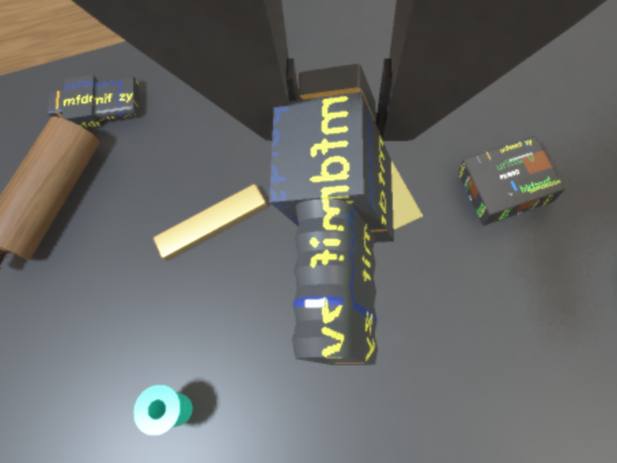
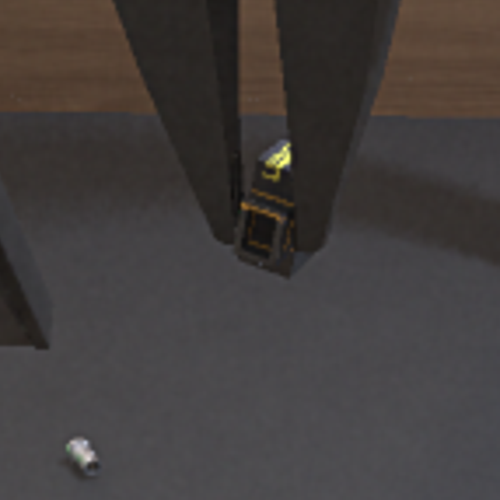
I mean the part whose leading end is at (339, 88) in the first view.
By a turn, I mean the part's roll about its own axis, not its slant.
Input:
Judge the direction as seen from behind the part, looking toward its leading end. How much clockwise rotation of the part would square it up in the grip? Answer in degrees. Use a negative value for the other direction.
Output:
15

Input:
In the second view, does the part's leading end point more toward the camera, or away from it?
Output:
toward

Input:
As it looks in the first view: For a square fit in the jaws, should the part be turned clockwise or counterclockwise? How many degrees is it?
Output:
15° clockwise

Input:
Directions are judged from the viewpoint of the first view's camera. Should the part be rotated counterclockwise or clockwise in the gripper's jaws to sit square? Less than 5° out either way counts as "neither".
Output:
clockwise

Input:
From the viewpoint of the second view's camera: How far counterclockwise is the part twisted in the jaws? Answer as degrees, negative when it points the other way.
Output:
-15
